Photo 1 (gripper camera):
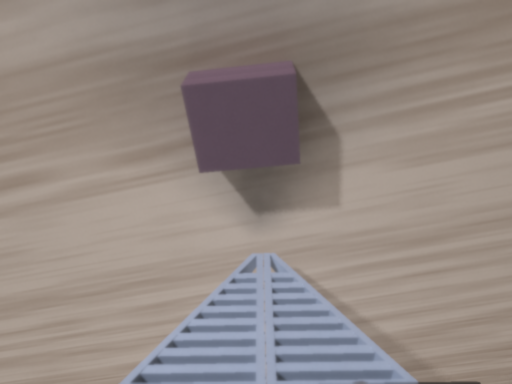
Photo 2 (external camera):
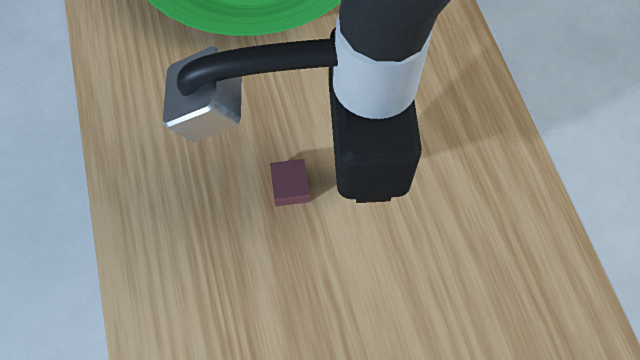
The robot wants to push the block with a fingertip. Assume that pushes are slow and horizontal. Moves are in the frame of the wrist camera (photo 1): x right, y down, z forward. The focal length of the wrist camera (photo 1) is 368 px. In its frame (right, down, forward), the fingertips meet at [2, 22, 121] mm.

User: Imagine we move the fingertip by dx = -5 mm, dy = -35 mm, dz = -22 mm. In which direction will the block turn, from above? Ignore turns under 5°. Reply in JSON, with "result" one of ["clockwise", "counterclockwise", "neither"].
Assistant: {"result": "neither"}
